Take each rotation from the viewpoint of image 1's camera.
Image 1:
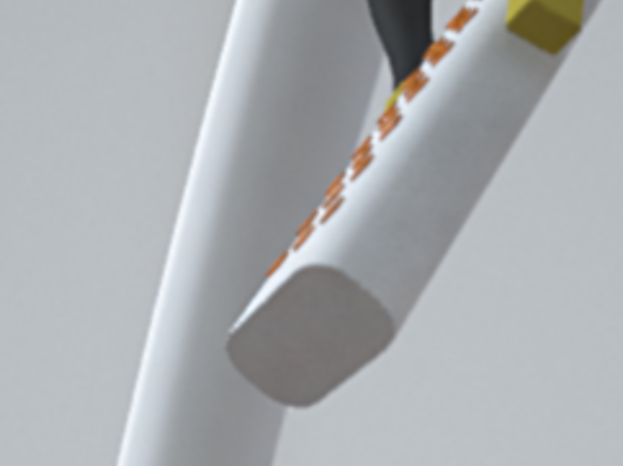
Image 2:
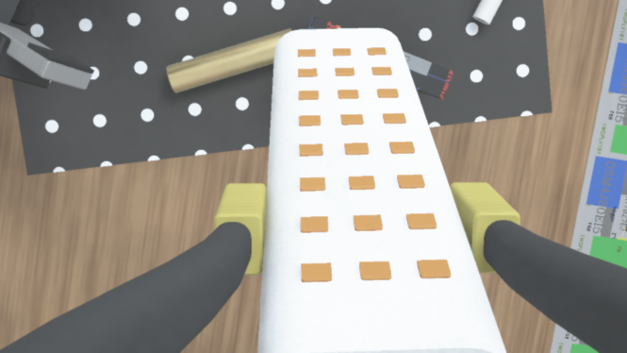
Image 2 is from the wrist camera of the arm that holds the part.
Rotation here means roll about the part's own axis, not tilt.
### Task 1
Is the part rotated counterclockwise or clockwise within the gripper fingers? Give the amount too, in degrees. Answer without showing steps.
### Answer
clockwise, 2 degrees
